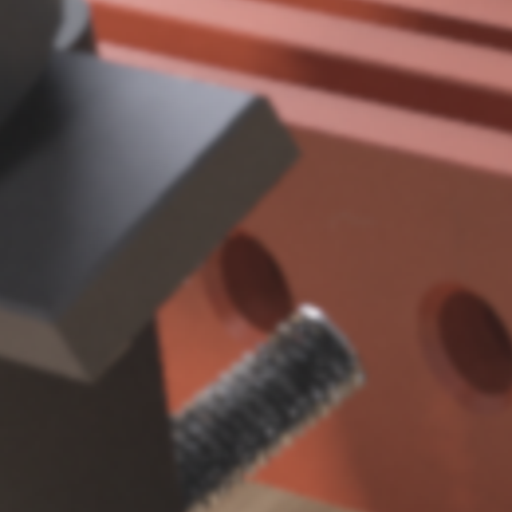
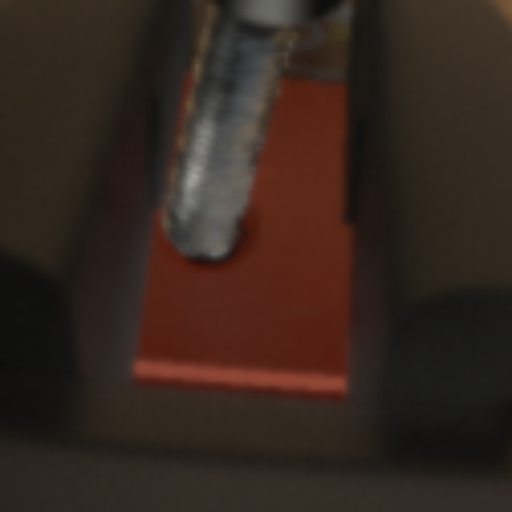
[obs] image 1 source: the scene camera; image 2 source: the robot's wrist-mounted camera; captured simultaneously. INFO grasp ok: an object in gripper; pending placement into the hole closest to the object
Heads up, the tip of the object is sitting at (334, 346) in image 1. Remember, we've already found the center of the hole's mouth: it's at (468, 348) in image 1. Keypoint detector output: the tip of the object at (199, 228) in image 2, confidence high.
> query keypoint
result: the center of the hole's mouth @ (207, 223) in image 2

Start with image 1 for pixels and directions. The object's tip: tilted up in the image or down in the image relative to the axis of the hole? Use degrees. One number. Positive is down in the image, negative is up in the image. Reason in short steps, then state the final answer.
Tip at (334, 346)
10 mm back along its center line: (241, 421)
If it were straight, that would be at (241, 393)
The difference has a component of 25.4 px down in the image
At about 12.72 px/mm, that's 25.4 / 12.72 = 2.0 mm
Its rear end leans asin(2.0 / 10) = 12° that way, so its tip points up in the image
=> -12
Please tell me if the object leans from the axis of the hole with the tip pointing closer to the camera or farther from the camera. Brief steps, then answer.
If it were straight, the object would be seen about 54° from end-on
It's seen about 71° from end-on
Its rear end leans 71 - 54 = 17° farther from the camera, so its tip points closer to the camera
=> closer
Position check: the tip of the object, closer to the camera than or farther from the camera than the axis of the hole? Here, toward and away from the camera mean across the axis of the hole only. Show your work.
Image 1: tip at (334, 346), hole at (468, 348)
Image 2: tip at (199, 228), hole at (207, 223)
Let g be the gap along the axis, d the offset away from image 1's camera, and s the offset downward in image 1
s ≈ -5.1 mm
In image 1 it looks 9.3 mm out along the axis: 0.8 g + 0.6 d + 0.01 s = 9.3
In image 2 it looks -0.9 mm across the axis (right is positive): 0.94 d - 0.34 s = -0.9
Solving: g = 13.8 mm, d = -2.8 mm
=> closer
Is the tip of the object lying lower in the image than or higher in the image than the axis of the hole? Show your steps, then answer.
Tip at (334, 346), hole at (468, 348)
Gap along the axis ≈ 13.8 mm
Pushed straight in, it lands at (457, 284)
Its miss has a component of 62.5 px up in the image
Scale that way ≈ 12.15 px/mm
Offset = 62.5 / 12.15 = 5.1 mm
=> higher
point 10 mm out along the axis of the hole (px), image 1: (380, 394)
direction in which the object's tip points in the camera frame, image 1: [0.67, -0.62, 0.42]
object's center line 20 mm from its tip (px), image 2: (232, 96)
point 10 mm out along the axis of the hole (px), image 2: (205, 190)
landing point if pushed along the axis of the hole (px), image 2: (203, 271)
